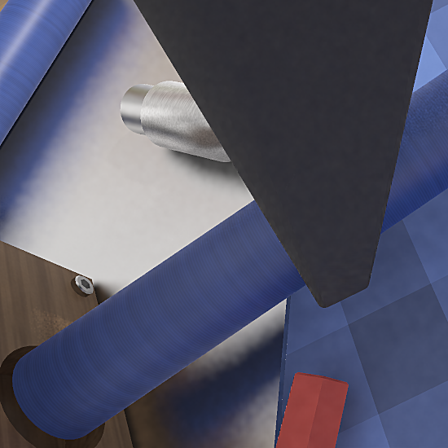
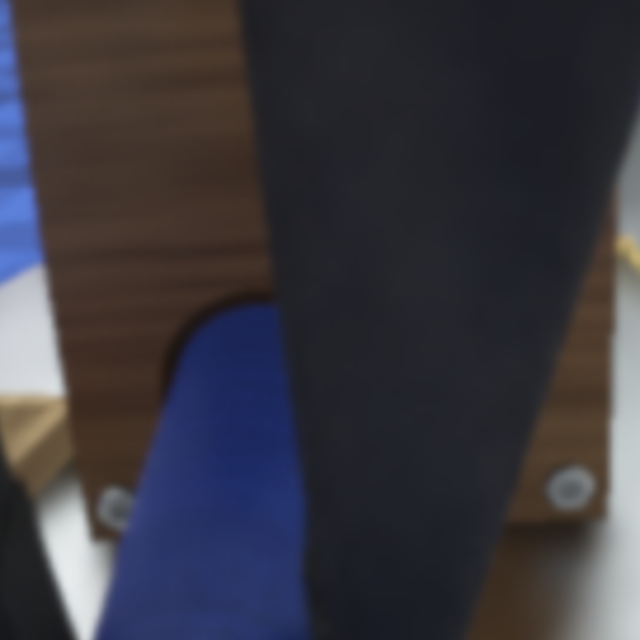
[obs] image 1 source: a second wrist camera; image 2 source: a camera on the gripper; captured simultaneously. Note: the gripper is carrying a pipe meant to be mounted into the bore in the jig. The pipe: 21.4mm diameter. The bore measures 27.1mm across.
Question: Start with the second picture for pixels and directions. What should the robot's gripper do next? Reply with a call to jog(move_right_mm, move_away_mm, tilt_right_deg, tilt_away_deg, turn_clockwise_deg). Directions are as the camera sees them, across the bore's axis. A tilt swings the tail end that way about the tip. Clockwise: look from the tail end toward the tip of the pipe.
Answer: jog(0.5, 1.3, 0, 0, 0)
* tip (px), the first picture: (58, 393)
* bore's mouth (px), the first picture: (55, 399)
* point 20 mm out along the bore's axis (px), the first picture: (133, 346)
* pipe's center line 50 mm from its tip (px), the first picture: (252, 261)
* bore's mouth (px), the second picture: (267, 391)
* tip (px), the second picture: (264, 387)
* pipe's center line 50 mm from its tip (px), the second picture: (221, 610)
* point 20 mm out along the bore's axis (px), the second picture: (253, 465)
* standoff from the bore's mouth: 1.9 mm
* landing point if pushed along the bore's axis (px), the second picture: (265, 381)
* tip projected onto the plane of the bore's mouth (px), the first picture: (50, 398)
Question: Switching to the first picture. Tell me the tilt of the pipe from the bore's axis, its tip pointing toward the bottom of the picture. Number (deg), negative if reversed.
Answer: 0
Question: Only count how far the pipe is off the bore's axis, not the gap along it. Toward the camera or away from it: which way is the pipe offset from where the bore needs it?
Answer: Toward
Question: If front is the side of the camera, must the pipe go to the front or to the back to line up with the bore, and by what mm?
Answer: To the back, 1.2 mm.
